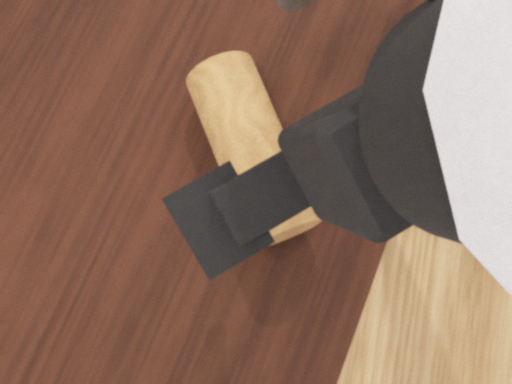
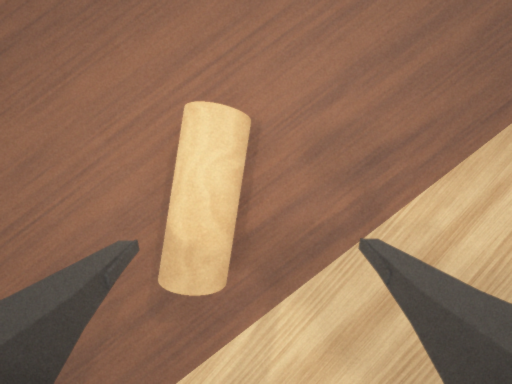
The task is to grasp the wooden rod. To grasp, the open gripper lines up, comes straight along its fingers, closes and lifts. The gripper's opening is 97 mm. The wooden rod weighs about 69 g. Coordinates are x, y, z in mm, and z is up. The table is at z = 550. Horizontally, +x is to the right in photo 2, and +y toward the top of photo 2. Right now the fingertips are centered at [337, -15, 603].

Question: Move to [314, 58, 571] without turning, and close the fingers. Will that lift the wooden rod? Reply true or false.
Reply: false
